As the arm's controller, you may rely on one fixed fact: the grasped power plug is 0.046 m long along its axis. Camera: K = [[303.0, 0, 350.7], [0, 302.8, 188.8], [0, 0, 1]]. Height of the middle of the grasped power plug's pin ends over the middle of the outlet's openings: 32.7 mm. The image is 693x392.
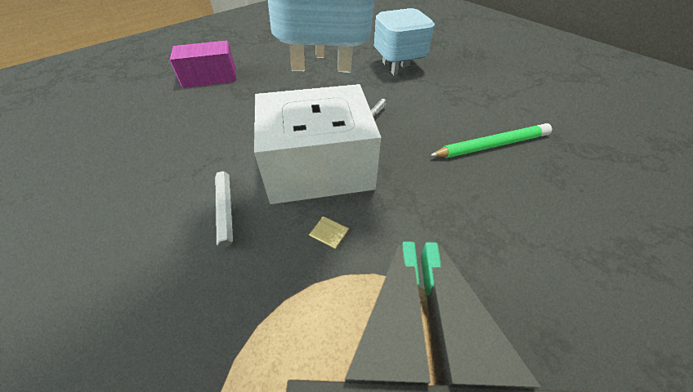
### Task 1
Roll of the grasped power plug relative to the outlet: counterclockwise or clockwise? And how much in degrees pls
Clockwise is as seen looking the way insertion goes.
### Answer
clockwise, 5°
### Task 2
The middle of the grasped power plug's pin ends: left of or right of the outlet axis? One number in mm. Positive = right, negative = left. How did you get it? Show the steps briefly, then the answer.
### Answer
Lower end at (320, 61), outlet at (317, 115)
Gap along the axis ≈ 32.7 mm
Pushed straight in, it lands at (324, 115)
Its miss has a component of 6.7 px right
Scale that way ≈ 1.72 px/mm
Offset = 6.7 / 1.72 = 3.9 mm
Answer: 3.9
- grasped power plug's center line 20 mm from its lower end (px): (320, 17)
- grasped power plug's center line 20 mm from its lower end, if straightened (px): (317, 17)
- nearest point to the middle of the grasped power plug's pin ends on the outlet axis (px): (312, 61)
